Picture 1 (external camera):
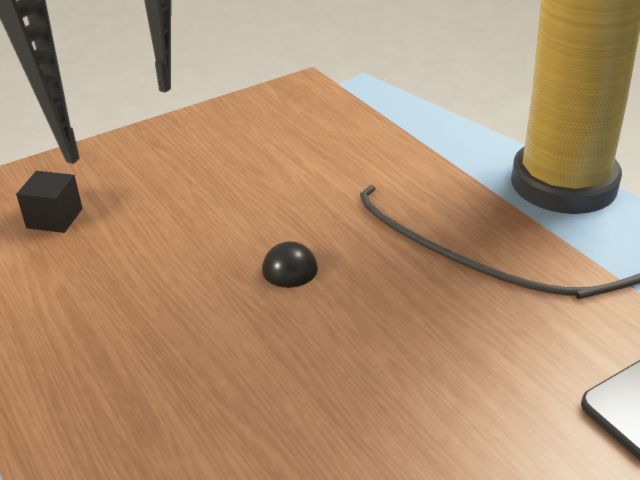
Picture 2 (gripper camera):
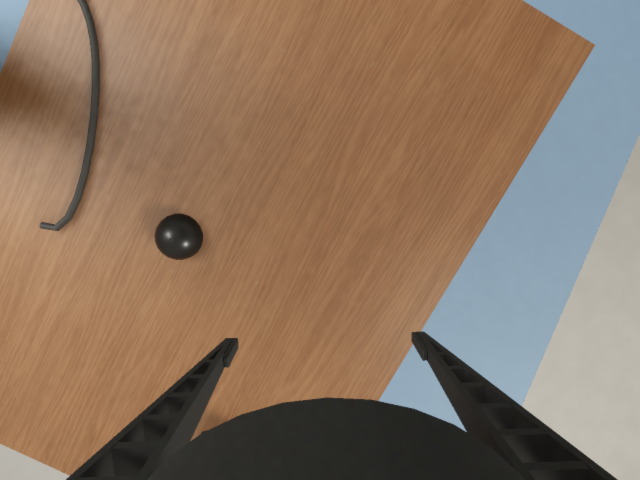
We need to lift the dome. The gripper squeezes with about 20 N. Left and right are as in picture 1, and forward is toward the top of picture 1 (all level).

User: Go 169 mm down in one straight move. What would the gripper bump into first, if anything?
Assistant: Nothing
